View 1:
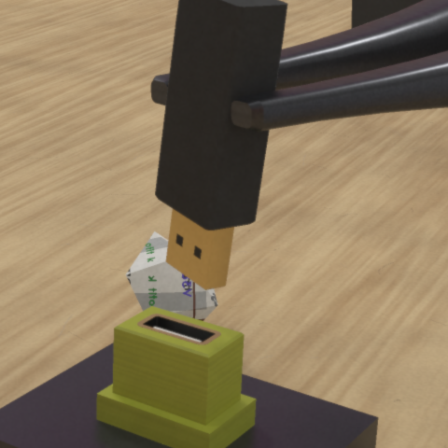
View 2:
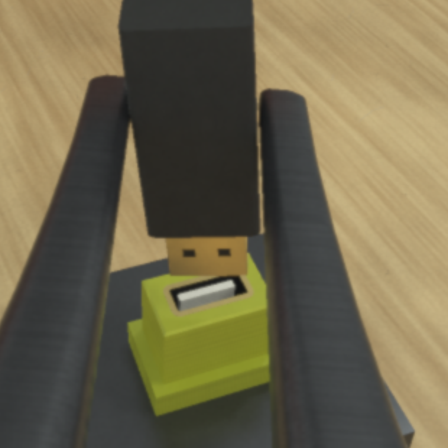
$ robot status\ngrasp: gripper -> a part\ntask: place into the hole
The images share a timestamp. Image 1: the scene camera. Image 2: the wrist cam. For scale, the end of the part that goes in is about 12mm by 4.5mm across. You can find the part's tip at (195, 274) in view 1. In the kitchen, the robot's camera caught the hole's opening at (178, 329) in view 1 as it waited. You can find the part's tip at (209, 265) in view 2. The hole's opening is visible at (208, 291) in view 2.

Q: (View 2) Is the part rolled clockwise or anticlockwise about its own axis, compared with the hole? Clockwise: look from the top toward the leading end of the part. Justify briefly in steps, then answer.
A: Across its leading end, its midline runs from (170, 265) to (247, 264)
Matched to the hole, that would run from (172, 277) to (244, 253)
So it's rolled about 22° clockwise
So: Clockwise

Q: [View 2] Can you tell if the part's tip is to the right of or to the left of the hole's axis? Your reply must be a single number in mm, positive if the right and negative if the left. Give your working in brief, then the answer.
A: Leading end at (209, 265), hole at (208, 291)
Gap along the axis ≈ 9.7 mm
Pushed straight in, it lands at (206, 305)
Its miss has a component of 0.8 px to the left
Scale that way ≈ 6.14 px/mm
Offset = 0.8 / 6.14 = 0.1 mm
So: -0.1

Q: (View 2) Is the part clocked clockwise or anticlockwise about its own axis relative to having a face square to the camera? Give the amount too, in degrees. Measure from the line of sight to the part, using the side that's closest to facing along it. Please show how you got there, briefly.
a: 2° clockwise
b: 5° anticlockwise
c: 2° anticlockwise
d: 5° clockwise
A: Across its leading end, its midline runs from (170, 265) to (247, 264)
Square to the camera, that would run from (170, 268) to (247, 262)
So it's rolled about 5° clockwise
So: d

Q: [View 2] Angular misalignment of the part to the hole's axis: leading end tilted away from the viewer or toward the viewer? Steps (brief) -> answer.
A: If it were straight, the part would be seen about 41° from end-on
It's seen about 39° from end-on
Its top leans 41 - 39 = 2° toward the viewer, so its leading end points away from the viewer
So: Away

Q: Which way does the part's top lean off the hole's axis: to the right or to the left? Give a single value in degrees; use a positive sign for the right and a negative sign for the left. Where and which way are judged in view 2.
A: -5

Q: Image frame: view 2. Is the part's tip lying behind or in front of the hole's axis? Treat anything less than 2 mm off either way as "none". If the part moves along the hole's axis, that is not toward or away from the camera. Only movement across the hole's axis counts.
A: In front

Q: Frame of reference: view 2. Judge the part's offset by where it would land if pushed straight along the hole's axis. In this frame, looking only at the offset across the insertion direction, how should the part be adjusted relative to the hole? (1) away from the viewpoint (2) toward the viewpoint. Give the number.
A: 1

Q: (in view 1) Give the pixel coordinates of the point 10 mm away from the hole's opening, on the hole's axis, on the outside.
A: (180, 275)

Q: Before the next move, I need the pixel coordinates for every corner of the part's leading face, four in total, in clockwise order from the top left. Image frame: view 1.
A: (164, 262), (185, 258), (226, 286), (205, 291)

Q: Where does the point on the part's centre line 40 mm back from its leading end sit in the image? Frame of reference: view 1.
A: (225, 50)

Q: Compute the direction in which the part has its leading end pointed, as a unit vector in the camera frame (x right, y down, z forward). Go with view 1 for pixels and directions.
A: [-0.09, 0.93, 0.36]

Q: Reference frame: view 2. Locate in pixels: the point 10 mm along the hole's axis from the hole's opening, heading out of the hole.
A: (210, 249)

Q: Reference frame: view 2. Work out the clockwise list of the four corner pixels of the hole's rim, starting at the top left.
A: (168, 289), (237, 271), (248, 292), (178, 312)

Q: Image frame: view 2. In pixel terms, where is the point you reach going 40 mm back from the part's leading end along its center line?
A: (191, 64)

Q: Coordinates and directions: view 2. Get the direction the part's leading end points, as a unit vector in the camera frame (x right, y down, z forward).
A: [0.08, 0.78, 0.63]

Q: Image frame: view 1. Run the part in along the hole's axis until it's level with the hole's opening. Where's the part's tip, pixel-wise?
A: (192, 326)
